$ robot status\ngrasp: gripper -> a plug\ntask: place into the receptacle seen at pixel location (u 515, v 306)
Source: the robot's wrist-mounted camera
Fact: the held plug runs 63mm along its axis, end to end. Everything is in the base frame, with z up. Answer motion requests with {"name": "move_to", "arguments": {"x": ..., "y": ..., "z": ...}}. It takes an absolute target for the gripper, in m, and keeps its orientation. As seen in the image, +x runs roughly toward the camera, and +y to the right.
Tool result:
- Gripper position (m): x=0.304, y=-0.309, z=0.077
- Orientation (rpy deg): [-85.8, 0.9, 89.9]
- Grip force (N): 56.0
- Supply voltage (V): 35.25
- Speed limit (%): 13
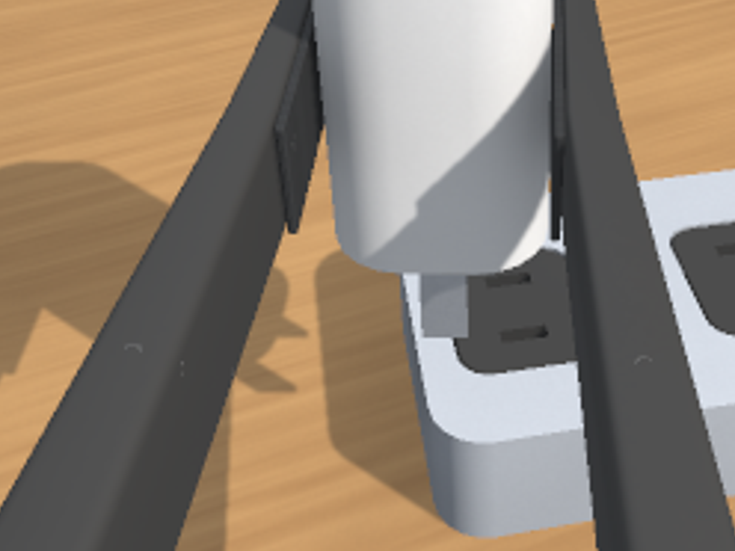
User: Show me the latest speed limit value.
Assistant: 13%
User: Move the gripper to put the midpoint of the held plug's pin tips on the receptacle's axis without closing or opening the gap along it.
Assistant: {"name": "move_to", "arguments": {"x": 0.289, "y": -0.300, "z": 0.077}}
